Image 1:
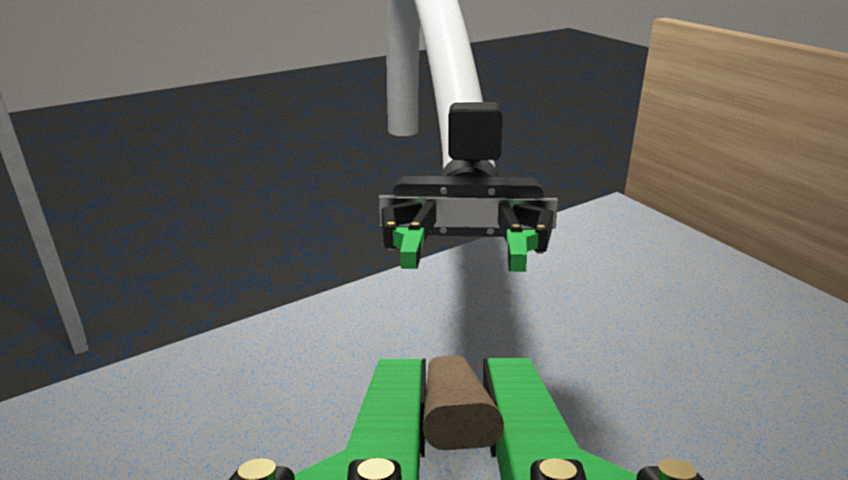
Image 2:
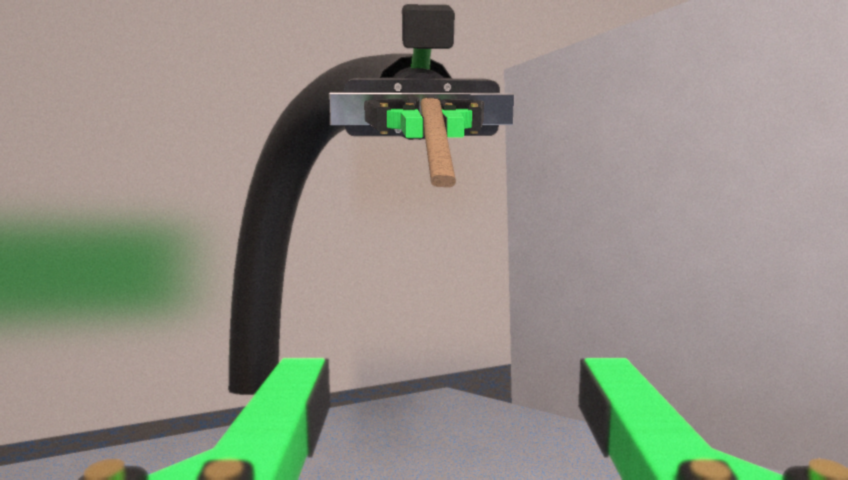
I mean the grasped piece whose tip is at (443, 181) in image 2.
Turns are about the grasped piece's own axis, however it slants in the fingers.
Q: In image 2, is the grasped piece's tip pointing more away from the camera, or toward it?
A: toward
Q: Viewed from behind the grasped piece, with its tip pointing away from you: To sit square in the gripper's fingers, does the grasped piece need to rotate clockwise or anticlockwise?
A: clockwise
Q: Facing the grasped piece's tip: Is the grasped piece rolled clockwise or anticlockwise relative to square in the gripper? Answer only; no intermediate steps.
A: clockwise
